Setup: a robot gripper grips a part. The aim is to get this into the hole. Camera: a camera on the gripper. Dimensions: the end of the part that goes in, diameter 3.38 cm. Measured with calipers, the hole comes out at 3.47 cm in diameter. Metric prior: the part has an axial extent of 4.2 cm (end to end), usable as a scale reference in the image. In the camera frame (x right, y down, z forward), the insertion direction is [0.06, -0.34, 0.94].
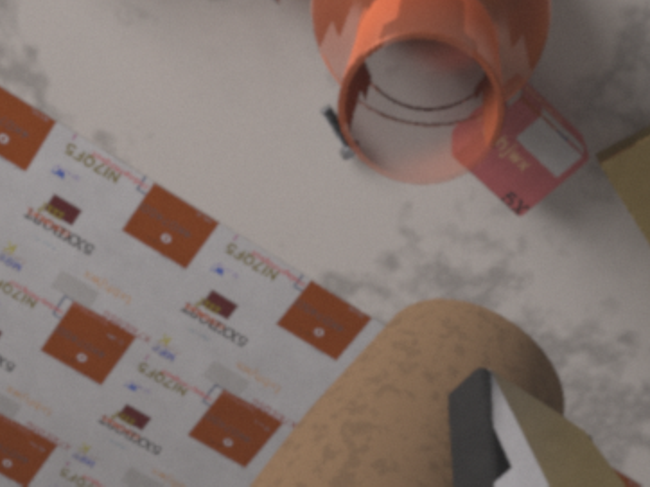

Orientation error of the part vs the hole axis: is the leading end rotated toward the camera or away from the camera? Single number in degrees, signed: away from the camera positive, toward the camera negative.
-5
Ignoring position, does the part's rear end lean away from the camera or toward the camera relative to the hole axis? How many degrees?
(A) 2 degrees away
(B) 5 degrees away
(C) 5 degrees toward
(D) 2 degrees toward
B
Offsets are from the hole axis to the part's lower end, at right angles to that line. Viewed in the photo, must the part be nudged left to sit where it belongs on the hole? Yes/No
Yes
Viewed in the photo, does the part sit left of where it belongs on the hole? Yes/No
No
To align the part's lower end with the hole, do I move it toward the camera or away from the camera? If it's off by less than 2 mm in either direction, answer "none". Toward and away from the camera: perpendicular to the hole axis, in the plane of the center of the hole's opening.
toward
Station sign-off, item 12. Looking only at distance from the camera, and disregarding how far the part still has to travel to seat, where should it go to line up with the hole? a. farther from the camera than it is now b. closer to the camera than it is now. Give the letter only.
b
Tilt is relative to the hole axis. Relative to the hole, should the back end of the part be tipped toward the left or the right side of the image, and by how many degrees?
Toward the right side, 20 degrees
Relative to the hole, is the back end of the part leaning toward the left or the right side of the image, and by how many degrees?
Toward the left side, 20 degrees
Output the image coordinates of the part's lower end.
[468, 380]
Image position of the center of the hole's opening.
[420, 111]
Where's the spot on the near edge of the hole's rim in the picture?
[422, 38]
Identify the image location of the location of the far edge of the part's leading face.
[467, 451]
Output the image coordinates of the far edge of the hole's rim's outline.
[418, 179]
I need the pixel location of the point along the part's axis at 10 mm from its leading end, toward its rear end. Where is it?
[444, 430]
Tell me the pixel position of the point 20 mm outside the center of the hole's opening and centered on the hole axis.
[416, 150]
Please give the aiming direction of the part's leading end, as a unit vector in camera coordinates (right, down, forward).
[0.40, -0.38, 0.83]
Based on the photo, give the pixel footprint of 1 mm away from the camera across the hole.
4.1
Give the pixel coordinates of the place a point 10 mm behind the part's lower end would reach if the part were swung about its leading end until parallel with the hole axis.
[469, 431]
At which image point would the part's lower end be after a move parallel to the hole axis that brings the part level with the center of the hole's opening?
[465, 149]
